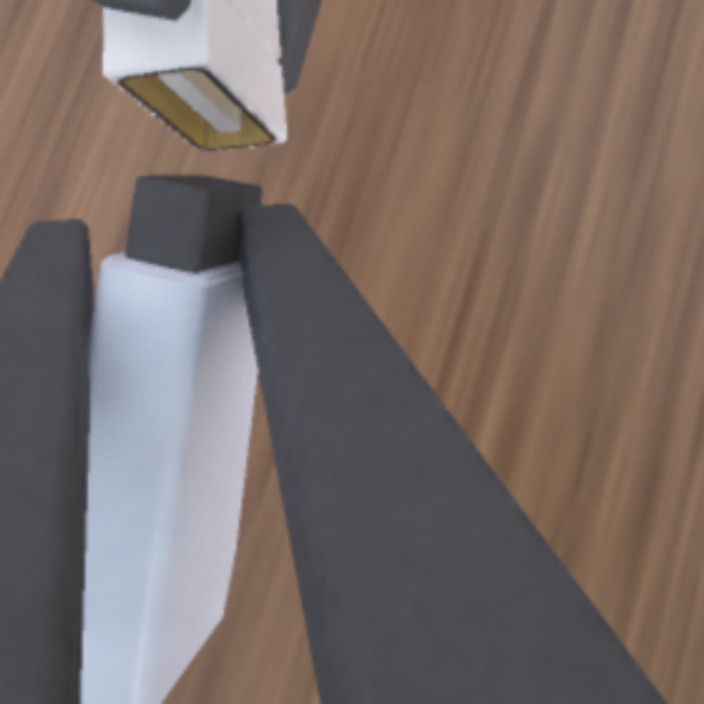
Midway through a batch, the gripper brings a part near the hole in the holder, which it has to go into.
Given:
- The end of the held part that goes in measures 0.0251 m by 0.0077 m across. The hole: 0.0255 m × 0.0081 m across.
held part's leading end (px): (204, 181)
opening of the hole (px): (202, 112)
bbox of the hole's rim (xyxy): [120, 68, 273, 149]
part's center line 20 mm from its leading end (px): (176, 383)
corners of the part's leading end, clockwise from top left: (133, 175), (201, 174), (265, 186), (208, 189)
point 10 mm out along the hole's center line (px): (206, 210)
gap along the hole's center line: 5.5 mm
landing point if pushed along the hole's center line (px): (202, 129)
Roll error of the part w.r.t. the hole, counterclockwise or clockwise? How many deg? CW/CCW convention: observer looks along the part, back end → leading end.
4.2° clockwise
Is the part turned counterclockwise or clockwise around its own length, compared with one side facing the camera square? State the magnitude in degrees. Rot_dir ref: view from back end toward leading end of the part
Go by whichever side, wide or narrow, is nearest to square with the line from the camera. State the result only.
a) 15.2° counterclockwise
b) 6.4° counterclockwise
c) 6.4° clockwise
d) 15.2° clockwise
a
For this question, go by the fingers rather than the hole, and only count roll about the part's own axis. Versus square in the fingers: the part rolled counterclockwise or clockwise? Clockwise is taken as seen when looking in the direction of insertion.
counterclockwise
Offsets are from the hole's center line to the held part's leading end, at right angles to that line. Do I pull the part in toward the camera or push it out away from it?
Pull it in toward the camera, 6.0 mm.
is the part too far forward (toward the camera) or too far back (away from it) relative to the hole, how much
too far back, 6.0 mm
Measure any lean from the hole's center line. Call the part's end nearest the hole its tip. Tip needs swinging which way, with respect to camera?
Away from the camera.
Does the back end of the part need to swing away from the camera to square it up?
No
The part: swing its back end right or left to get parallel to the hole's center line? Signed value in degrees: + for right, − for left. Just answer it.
10.6
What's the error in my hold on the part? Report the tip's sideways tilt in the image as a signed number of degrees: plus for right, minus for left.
10.6°
